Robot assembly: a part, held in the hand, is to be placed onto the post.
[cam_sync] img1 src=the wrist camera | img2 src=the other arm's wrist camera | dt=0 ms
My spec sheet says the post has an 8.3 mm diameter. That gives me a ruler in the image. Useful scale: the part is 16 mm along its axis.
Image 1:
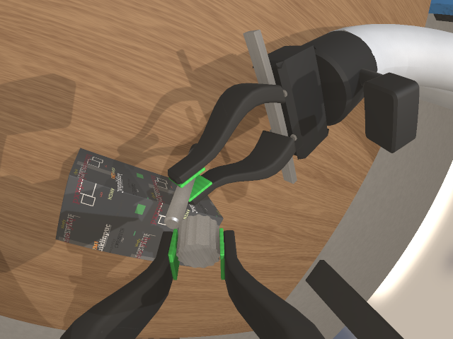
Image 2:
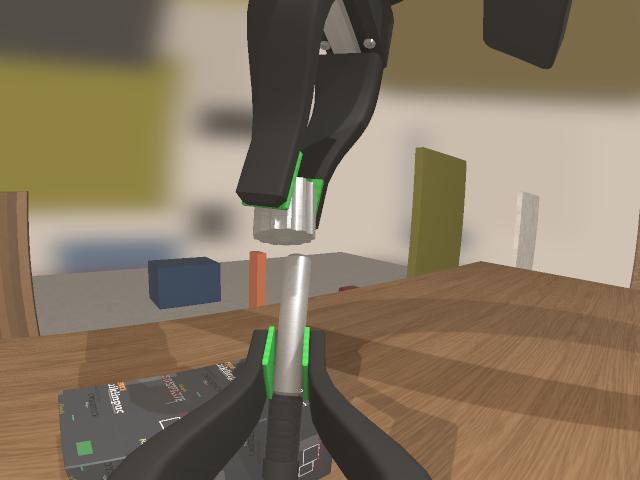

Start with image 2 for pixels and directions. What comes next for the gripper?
Swing the part's back end 5 deg right and 6 deg to the far side, pivoting on its leading end. Move the part 5.0 mm right and 12.1 mm to the far side. Then slide it straight on.
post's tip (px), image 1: (172, 224)
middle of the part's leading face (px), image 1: (199, 228)
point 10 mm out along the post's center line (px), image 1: (166, 240)
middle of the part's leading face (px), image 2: (283, 237)
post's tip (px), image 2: (298, 256)
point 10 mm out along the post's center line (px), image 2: (301, 228)
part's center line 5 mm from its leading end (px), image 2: (284, 221)
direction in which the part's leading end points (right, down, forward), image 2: [0.00, 0.96, -0.27]
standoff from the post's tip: 1.3 mm
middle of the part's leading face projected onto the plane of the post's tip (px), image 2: (283, 241)
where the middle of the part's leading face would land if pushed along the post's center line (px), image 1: (199, 226)
